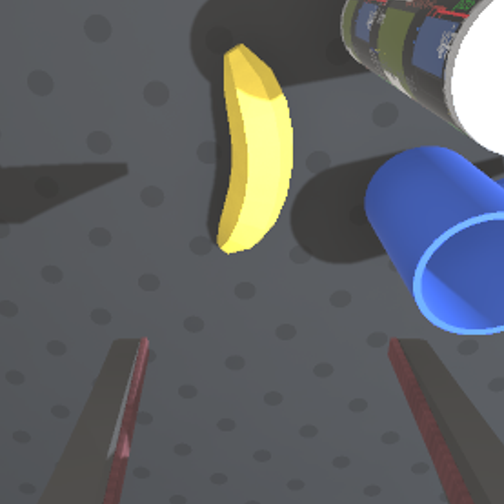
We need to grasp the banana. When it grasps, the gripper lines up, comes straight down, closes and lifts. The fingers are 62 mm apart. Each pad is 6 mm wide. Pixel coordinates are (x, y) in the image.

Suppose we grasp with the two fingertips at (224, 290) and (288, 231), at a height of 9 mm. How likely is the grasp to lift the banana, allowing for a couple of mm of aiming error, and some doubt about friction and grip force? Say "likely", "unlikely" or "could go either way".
unlikely
